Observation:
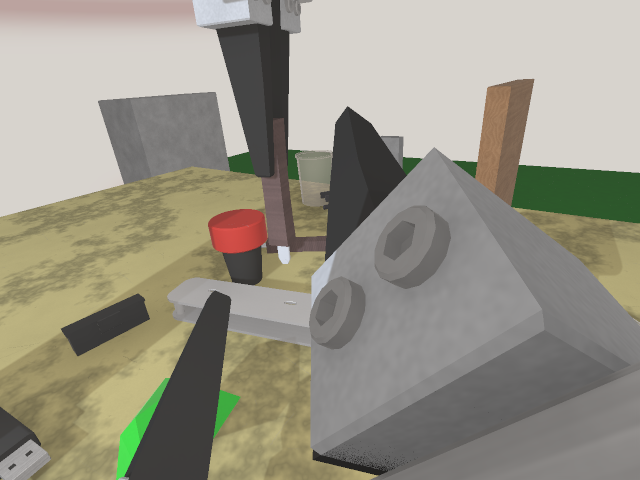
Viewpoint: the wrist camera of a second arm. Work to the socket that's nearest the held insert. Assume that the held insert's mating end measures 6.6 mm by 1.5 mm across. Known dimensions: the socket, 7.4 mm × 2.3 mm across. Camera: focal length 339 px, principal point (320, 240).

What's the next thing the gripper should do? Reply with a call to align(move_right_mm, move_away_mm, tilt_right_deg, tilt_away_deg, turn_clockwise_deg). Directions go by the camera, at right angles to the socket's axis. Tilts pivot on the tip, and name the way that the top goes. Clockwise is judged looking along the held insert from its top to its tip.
align(0.2, -0.1, 0, 0, 0)
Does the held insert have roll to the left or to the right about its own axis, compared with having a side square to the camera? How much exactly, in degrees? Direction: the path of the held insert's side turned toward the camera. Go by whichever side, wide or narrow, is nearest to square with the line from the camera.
Unclear from this view: probably between 45° left and 11° left. I'd look again from closer, or from another side.
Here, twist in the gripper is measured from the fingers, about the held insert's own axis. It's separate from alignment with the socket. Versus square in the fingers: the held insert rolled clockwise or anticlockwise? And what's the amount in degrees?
Can't tell exactly from this view: somewhere between 22° clockwise and 12° anticlockwise. I'd look again from closer, or from another side.
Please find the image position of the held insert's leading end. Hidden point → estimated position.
(285, 263)
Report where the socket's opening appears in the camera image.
(290, 302)
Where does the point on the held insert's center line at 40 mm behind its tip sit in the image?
(276, 189)
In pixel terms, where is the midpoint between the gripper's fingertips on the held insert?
(272, 172)
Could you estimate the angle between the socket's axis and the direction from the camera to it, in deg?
55°
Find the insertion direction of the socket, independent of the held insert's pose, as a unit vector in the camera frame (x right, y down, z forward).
[0.06, 0.90, 0.42]
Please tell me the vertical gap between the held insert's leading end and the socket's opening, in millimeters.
25 mm
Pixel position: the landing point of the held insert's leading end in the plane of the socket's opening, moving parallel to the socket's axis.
(290, 302)
